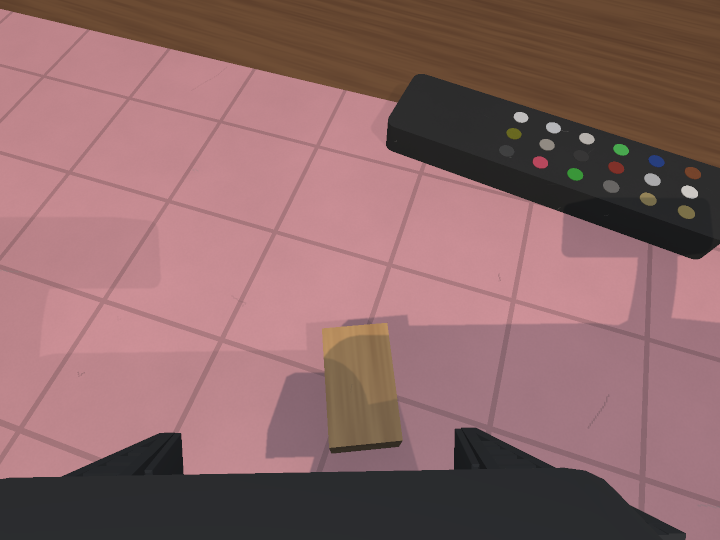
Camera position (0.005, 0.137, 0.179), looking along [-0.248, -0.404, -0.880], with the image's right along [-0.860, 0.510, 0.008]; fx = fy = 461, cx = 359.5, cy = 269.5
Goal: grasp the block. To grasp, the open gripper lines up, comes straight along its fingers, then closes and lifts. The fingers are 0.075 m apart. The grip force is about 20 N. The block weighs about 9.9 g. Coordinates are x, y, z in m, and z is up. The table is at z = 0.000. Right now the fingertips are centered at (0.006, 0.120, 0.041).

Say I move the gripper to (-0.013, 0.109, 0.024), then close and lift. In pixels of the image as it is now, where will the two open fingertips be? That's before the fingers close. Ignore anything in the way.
(243, 404) and (471, 400)

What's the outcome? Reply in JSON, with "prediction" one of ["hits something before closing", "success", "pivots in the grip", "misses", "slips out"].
{"prediction": "misses"}
